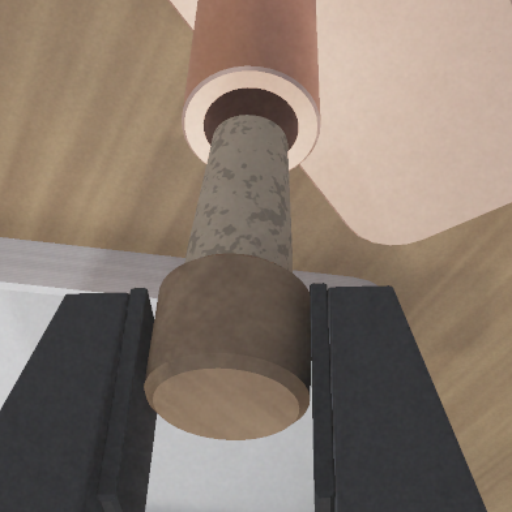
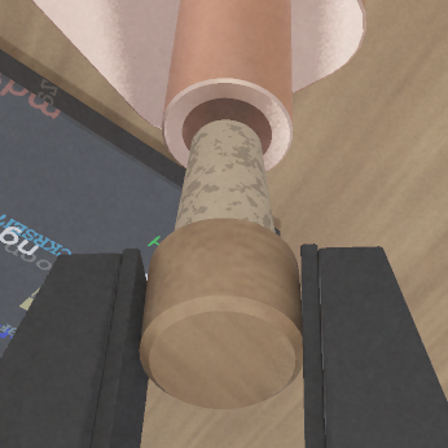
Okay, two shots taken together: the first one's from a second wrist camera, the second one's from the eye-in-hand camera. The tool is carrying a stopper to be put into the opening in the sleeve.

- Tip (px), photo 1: (250, 143)
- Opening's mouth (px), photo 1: (251, 127)
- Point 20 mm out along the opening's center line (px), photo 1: (245, 241)
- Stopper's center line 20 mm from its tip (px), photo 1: (238, 273)
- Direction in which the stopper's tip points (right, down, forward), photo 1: [0.04, -0.81, 0.59]
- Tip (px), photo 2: (226, 150)
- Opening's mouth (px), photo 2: (227, 134)
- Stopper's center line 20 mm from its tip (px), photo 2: (224, 252)
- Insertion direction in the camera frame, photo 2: [0.01, -0.73, 0.68]
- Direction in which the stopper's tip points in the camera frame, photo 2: [-0.03, -0.66, 0.75]
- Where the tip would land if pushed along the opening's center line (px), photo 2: (227, 134)
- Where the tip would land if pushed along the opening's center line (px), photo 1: (250, 127)
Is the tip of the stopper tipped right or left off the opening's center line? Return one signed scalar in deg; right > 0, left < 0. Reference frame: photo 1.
1.7
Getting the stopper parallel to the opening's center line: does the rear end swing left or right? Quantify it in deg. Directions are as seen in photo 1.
Right, 1.7 degrees
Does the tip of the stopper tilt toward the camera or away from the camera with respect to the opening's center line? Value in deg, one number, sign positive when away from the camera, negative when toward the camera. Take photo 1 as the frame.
-6.0
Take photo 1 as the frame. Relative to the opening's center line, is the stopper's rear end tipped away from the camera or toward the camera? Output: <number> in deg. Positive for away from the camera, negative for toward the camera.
6.0
